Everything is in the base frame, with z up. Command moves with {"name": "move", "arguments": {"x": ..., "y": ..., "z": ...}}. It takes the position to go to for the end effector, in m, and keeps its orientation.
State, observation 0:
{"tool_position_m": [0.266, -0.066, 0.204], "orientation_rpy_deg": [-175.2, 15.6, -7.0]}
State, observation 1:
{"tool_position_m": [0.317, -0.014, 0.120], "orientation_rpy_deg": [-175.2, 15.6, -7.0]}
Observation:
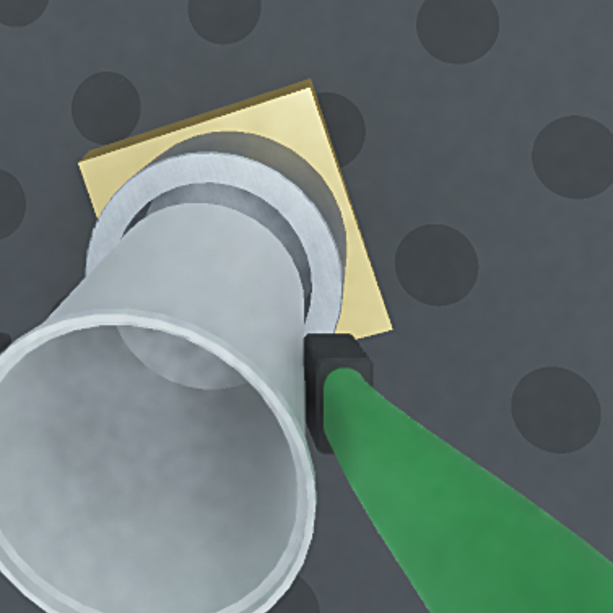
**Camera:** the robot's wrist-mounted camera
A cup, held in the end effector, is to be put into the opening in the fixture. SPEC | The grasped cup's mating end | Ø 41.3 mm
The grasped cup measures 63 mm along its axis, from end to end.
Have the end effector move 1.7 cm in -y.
{"name": "move", "arguments": {"x": 0.317, "y": -0.031, "z": 0.120}}
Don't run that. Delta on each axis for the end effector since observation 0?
[0.051, 0.052, -0.084]
